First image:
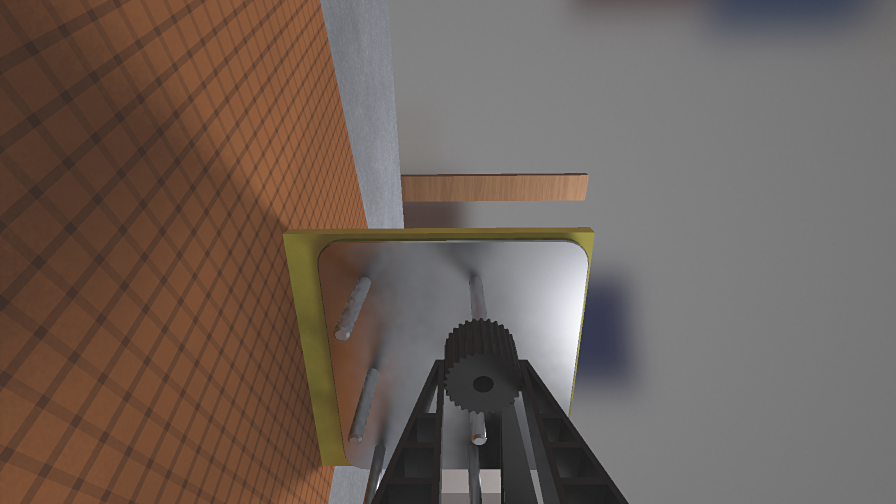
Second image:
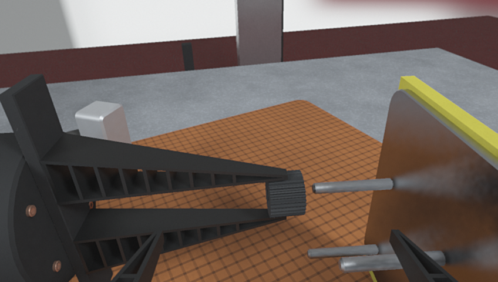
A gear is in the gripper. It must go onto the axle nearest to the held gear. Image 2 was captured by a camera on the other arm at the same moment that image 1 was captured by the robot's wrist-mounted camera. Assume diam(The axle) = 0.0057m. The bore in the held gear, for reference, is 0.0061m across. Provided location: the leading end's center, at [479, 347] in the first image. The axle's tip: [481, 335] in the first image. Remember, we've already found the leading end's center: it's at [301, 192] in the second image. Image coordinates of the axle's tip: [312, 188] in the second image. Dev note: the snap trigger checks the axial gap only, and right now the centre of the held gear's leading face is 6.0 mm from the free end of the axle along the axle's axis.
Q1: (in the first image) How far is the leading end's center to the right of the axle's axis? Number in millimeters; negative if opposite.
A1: -1.1
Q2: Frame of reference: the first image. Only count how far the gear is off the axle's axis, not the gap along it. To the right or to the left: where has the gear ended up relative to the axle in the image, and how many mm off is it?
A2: To the left, 1.1 mm
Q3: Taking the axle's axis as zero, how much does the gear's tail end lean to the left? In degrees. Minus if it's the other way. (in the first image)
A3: +0.2
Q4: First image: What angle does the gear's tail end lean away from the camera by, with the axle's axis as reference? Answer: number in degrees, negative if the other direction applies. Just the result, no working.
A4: +1.5
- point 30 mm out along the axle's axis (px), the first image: [489, 397]
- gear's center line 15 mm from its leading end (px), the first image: [482, 379]
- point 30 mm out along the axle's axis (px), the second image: [254, 192]
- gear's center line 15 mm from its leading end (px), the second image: [272, 194]
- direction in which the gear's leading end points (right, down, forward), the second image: [1.00, -0.07, 0.05]
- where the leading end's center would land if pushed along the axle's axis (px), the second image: [312, 191]
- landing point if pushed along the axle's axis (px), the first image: [478, 337]
